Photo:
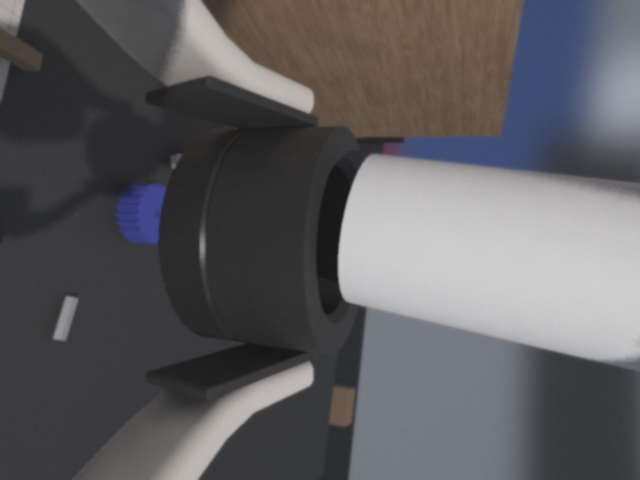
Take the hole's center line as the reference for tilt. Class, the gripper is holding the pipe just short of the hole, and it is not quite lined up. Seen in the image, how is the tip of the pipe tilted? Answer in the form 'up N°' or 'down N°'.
up 7°
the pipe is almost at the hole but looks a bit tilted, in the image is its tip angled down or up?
its tip is angled up.
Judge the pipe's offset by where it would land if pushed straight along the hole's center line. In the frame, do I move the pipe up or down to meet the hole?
down
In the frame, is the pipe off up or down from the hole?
up
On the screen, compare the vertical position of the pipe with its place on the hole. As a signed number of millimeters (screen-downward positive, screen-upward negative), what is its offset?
-2.4 mm
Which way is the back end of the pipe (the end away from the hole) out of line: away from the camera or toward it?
Toward it
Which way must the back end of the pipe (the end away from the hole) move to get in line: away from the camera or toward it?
Away from the camera
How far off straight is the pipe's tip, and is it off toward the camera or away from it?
2°, away from the camera
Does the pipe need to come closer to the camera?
No.
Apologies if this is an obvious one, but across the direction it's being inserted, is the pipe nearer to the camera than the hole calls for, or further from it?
nearer
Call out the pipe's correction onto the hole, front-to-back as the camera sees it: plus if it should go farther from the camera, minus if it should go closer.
+1.1 mm
